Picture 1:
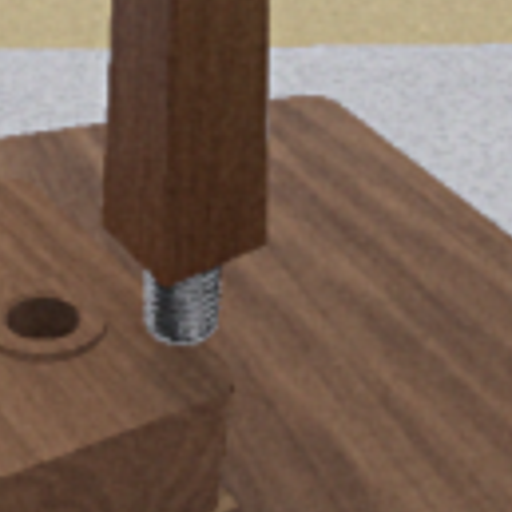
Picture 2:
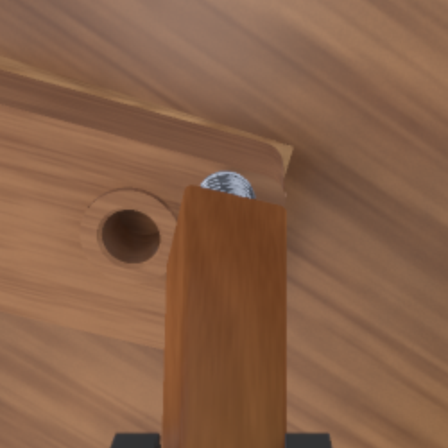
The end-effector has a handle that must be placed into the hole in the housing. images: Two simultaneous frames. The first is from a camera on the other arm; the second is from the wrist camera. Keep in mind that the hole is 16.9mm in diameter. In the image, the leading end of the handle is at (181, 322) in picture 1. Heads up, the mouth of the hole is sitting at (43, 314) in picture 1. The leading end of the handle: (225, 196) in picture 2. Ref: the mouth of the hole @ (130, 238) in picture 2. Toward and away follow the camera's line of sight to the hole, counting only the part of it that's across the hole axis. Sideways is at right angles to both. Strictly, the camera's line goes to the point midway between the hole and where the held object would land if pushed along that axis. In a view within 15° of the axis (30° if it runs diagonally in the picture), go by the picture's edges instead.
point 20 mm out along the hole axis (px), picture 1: (40, 235)
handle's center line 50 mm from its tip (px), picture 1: (186, 113)
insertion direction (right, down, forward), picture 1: [0.00, 0.73, 0.69]
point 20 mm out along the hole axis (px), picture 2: (116, 267)
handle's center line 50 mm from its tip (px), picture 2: (224, 301)
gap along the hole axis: 4.8 mm
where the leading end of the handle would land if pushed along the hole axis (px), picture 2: (226, 191)
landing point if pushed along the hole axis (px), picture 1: (179, 340)
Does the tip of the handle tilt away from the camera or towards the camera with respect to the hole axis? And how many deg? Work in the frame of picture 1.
away, 7°
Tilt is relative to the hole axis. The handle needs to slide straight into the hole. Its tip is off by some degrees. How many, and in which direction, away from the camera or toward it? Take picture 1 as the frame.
7 degrees, away from the camera.
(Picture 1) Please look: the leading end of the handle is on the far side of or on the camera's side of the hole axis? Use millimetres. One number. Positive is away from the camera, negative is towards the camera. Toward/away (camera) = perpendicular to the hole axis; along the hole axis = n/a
-8.7
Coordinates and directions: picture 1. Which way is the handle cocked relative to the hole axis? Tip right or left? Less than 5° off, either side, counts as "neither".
neither
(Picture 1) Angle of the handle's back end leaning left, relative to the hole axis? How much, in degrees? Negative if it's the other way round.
+3
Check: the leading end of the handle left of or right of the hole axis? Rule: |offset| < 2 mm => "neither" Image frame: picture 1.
right
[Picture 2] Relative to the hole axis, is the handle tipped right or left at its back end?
right
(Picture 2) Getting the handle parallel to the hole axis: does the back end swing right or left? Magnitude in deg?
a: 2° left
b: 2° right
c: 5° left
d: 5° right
c
